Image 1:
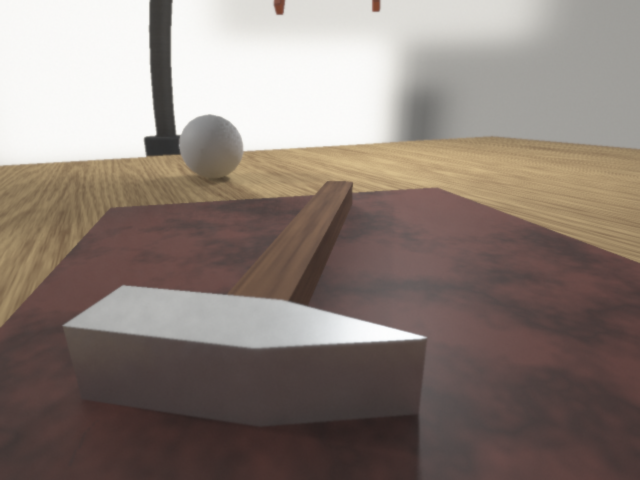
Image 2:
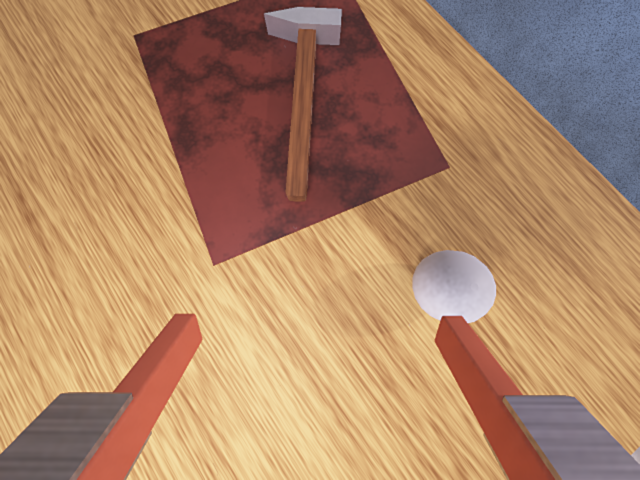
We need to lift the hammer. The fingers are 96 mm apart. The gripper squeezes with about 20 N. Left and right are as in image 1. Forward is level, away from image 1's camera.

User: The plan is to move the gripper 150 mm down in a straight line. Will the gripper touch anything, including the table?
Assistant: No.
